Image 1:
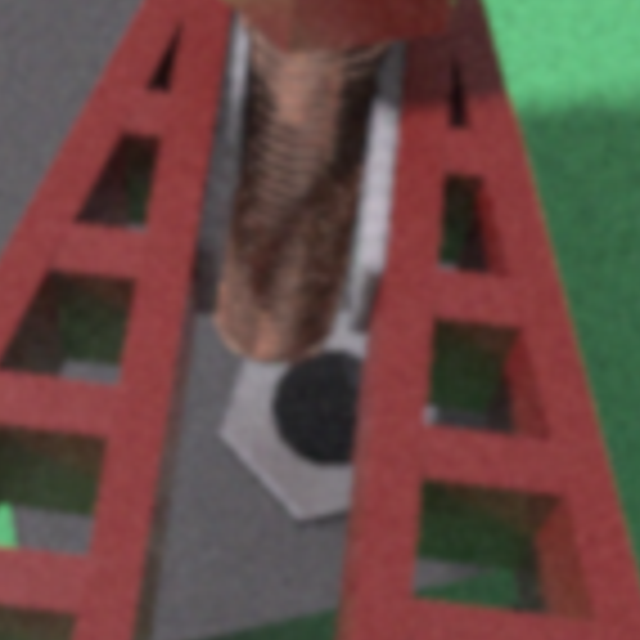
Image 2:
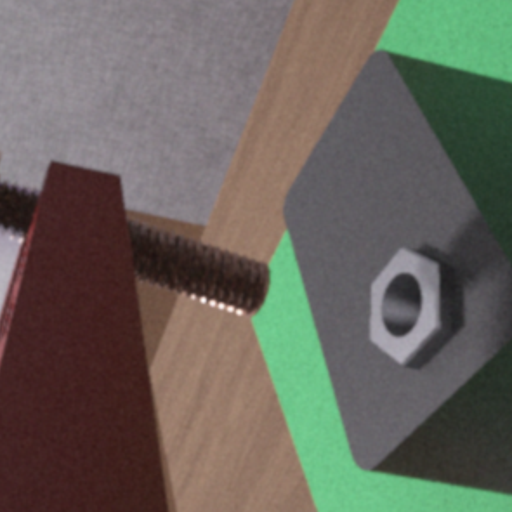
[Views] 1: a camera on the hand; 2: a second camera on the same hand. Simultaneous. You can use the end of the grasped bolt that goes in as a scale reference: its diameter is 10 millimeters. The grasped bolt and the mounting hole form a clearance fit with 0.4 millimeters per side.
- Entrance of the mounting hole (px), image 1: (332,407)
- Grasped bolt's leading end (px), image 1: (274,310)
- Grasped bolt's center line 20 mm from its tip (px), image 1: (294,180)
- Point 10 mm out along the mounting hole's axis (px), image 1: (340,371)
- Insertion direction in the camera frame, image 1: [-0.04, 0.49, 0.87]
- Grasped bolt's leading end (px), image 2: (257,290)
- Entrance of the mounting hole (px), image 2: (400,304)
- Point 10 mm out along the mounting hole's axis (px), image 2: (344,293)
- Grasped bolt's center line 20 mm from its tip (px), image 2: (146,253)
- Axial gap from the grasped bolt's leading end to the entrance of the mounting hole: 22 mm
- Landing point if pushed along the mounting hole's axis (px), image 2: (379,315)
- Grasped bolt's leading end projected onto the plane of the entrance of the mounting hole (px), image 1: (265,396)
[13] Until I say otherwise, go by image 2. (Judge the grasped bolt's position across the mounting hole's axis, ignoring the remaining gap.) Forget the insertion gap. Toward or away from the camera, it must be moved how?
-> Toward the camera
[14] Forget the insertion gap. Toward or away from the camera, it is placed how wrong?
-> Too far away from the camera
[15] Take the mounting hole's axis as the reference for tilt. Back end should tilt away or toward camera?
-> toward
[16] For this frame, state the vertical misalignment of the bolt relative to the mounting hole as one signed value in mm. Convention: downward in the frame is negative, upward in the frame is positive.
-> -2 mm
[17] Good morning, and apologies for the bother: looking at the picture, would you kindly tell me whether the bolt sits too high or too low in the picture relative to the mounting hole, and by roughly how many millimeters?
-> Too low, by 2 mm
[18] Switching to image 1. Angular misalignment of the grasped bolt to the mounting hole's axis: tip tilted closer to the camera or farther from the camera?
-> Closer
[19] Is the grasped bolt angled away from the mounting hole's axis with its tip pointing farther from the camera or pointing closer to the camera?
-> Closer
